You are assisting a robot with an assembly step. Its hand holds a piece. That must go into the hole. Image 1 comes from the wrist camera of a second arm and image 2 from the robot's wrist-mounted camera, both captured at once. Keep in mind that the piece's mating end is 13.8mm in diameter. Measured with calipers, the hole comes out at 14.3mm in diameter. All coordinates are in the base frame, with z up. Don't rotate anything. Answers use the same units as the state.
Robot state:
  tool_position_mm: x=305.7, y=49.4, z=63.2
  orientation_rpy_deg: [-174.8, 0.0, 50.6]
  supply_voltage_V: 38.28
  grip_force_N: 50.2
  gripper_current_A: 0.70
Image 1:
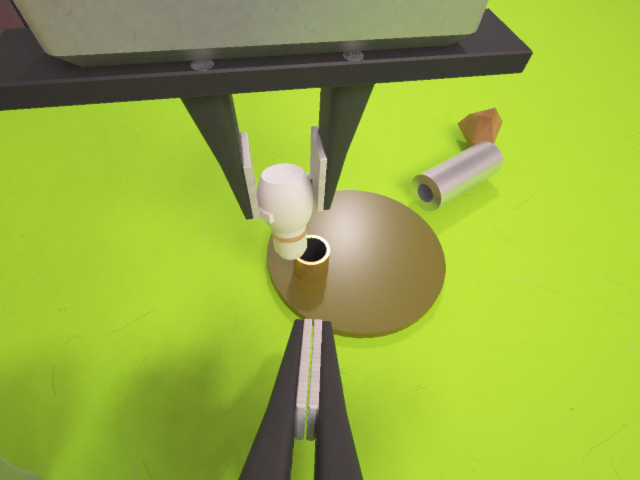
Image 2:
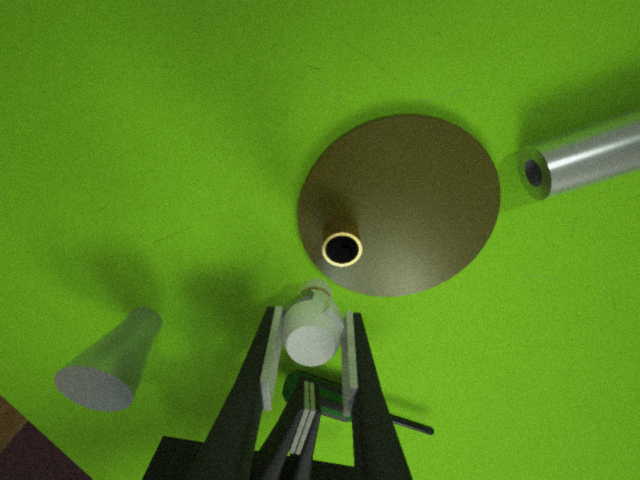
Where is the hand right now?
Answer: x=305.7, y=49.4, z=63.2
